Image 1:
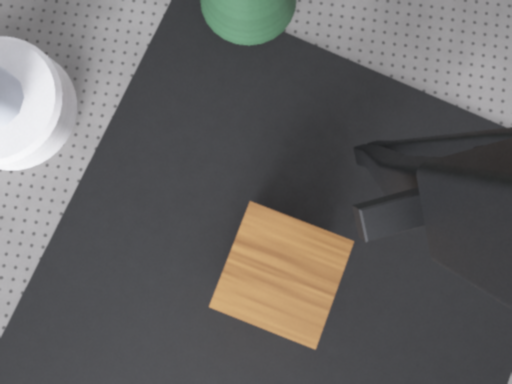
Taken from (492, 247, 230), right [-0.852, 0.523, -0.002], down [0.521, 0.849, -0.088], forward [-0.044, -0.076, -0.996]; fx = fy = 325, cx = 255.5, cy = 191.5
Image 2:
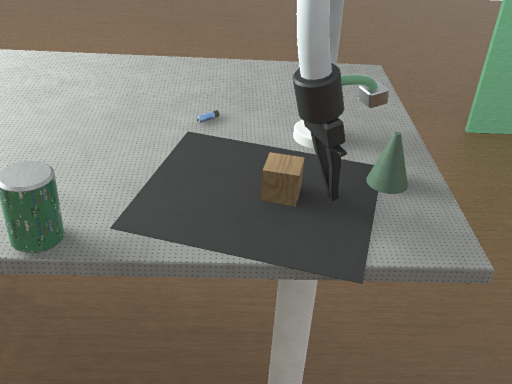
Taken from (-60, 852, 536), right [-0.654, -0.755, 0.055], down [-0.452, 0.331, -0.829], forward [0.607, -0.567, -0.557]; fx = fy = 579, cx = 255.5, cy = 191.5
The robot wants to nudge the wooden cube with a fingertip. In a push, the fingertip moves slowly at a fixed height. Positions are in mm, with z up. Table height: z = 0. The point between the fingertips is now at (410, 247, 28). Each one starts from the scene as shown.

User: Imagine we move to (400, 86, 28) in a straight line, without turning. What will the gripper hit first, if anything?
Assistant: The cone

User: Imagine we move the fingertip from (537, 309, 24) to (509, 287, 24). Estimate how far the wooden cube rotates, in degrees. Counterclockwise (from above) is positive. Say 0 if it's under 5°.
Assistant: 0

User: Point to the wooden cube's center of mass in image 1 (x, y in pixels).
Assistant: (278, 266)

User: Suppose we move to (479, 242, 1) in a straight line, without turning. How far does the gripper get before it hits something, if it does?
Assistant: About 44 mm

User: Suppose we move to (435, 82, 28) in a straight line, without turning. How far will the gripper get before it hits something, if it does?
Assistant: About 118 mm
